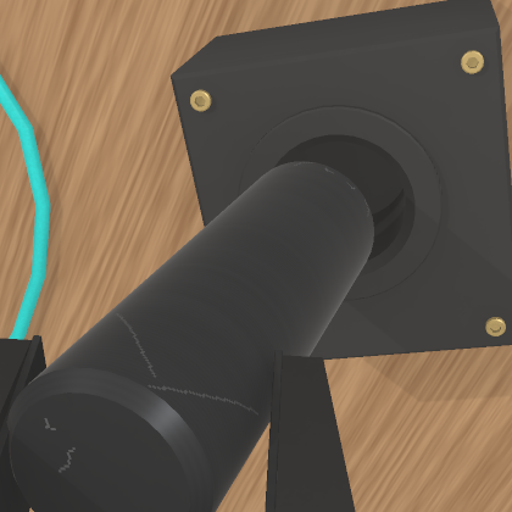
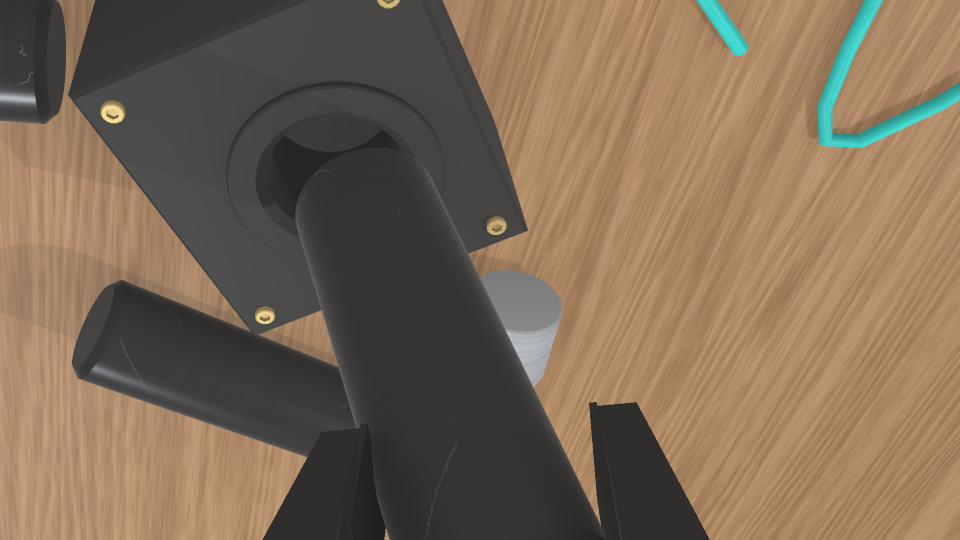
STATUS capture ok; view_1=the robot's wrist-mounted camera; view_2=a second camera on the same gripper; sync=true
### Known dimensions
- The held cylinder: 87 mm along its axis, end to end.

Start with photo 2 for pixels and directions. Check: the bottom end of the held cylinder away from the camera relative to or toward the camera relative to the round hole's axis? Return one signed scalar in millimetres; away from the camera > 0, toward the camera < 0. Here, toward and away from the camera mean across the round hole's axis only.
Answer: -1.0

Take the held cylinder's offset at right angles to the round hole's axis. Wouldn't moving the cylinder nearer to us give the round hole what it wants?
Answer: No

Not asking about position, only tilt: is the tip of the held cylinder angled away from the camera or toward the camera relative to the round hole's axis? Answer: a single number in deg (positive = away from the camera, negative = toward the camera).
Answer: 0

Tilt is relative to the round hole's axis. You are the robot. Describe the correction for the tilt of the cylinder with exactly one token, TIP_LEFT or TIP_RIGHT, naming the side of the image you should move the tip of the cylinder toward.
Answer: TIP_RIGHT

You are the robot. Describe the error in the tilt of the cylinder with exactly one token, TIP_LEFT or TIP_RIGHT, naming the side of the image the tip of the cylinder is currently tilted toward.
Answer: TIP_LEFT
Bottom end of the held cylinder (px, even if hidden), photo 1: (310, 224)
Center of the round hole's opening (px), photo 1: (338, 209)
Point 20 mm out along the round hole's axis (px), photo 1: (327, 247)
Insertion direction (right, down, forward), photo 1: [0.15, -0.43, 0.89]
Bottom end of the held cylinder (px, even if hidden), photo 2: (364, 201)
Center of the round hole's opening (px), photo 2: (338, 181)
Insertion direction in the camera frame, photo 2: [-0.15, -0.65, 0.75]
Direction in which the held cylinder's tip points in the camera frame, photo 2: [-0.31, -0.62, 0.72]
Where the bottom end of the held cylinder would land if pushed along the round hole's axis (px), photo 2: (361, 175)
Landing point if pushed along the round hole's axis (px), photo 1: (315, 208)

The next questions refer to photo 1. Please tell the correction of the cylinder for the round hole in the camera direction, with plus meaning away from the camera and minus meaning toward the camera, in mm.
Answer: -1.4 mm

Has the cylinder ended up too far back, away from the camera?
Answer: Yes

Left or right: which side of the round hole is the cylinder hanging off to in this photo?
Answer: left
